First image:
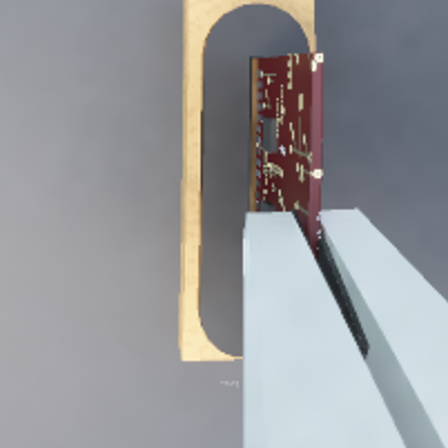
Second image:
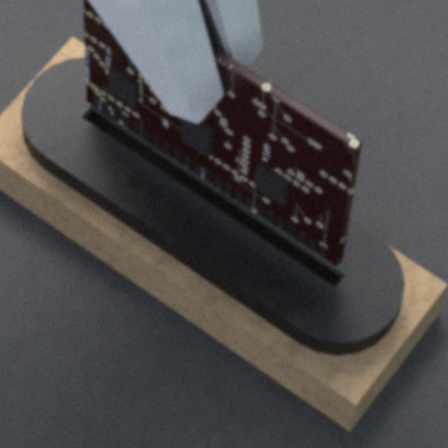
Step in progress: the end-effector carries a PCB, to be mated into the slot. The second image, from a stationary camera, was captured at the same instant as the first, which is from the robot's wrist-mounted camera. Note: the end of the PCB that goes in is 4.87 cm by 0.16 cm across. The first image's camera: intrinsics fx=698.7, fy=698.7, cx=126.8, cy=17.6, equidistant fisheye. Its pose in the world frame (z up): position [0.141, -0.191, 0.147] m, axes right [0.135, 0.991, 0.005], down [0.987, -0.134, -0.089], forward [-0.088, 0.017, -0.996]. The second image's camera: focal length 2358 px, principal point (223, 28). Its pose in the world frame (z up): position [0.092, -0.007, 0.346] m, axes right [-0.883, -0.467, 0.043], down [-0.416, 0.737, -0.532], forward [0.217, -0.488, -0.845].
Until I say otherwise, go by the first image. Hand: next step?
It's lined up and straight, so slide it straight in.
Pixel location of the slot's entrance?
(255, 186)
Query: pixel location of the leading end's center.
(259, 191)
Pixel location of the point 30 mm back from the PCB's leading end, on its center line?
(300, 225)
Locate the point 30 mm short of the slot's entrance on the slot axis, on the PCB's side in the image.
(293, 216)
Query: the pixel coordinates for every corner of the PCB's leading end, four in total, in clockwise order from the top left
(257, 61), (266, 61), (259, 313), (251, 313)
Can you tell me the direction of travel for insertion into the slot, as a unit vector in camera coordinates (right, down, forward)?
[-0.01, 0.09, 1.00]
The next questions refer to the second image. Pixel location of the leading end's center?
(212, 179)
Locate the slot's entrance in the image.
(211, 194)
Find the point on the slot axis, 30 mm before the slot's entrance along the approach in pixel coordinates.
(219, 98)
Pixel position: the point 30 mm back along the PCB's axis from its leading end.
(217, 80)
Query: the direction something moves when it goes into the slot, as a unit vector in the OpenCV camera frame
[-0.04, 0.53, 0.85]
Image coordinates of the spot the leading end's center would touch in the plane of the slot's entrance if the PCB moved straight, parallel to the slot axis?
(211, 193)
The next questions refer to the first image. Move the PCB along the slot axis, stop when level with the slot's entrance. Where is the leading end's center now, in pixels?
(255, 187)
